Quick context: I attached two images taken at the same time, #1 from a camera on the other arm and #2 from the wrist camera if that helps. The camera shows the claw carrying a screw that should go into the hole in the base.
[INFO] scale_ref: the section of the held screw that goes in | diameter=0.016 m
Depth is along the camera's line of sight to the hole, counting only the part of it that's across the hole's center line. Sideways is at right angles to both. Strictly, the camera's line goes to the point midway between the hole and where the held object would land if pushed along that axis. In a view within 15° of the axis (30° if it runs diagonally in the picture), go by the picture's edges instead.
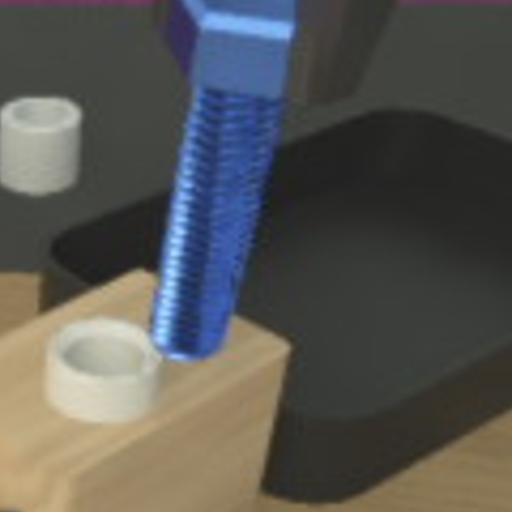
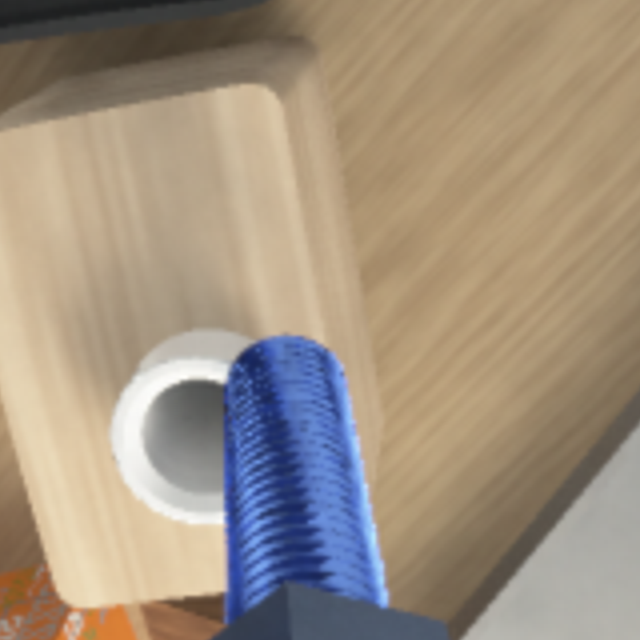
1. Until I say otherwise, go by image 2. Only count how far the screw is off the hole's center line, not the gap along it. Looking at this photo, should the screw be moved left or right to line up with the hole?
It should be moved left.
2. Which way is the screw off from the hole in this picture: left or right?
right
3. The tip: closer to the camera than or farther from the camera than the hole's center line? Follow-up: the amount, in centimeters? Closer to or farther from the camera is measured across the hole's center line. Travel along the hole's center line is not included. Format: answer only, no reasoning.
closer, 1.45 cm
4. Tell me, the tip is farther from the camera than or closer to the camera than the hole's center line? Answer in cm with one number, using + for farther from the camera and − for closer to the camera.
-1.45
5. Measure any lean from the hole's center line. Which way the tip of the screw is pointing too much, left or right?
It points too much to the left.
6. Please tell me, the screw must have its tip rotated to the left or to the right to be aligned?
To the right.
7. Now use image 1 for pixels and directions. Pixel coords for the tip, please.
(185, 337)
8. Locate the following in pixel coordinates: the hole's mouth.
(105, 348)
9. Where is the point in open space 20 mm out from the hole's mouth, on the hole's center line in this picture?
(113, 268)
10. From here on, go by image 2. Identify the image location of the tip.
(284, 388)
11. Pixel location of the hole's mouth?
(200, 443)
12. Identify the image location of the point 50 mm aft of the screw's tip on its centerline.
(307, 610)
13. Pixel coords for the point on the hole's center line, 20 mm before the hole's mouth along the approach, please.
(172, 506)
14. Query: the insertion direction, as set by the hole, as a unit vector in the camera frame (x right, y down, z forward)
[0.05, -0.51, 0.86]
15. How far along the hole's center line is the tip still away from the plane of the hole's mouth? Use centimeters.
0.63 cm
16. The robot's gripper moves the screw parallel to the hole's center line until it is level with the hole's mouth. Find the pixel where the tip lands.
(290, 371)
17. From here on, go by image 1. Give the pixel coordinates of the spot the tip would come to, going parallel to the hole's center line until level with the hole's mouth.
(181, 361)
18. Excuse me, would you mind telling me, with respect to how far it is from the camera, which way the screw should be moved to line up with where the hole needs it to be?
Farther from the camera
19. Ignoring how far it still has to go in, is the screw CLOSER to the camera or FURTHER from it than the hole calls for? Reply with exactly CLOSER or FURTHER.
CLOSER
